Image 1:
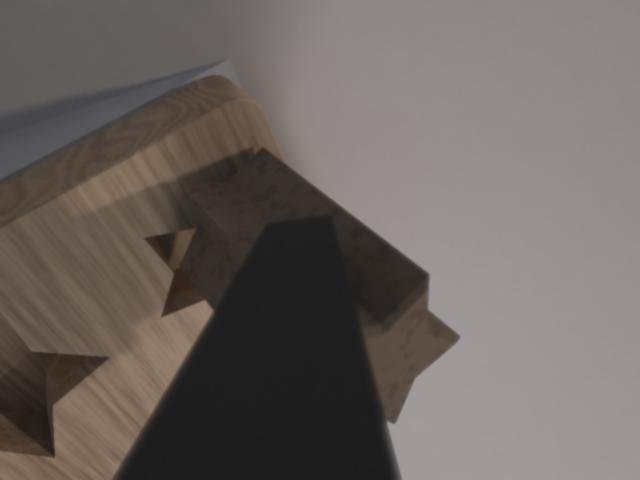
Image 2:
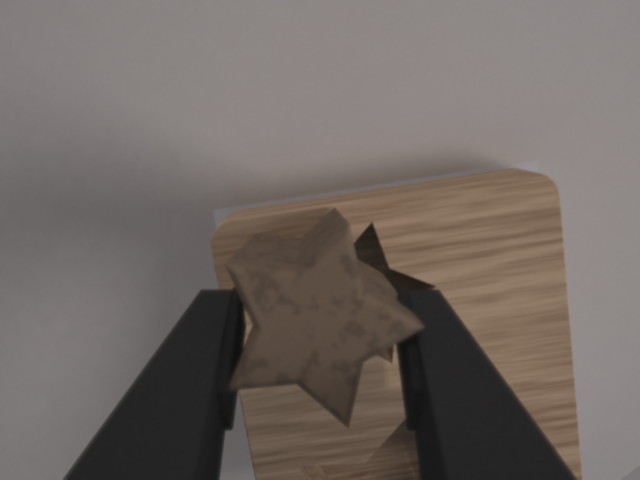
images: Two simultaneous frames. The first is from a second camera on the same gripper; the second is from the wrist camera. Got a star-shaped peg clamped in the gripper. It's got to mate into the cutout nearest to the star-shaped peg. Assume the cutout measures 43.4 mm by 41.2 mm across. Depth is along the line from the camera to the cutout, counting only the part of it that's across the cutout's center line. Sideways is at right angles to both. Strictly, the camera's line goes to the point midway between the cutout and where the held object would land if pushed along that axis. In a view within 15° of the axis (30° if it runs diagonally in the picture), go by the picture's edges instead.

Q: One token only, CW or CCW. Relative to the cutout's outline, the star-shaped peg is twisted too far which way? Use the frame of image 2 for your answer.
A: CW

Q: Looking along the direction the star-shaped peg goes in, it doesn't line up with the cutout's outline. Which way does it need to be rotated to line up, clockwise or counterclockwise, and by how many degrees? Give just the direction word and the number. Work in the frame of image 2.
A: counterclockwise 8.8

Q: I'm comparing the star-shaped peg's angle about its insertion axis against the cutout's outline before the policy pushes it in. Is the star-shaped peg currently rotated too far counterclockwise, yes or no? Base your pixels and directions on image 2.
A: No.

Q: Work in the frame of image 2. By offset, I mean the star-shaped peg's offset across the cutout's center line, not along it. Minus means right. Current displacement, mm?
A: 12 mm

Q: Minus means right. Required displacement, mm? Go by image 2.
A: -12 mm

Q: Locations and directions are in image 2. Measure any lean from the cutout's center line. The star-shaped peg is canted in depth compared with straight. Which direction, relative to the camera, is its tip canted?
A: Away from the camera

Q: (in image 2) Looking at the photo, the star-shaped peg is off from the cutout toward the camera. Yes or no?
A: Yes
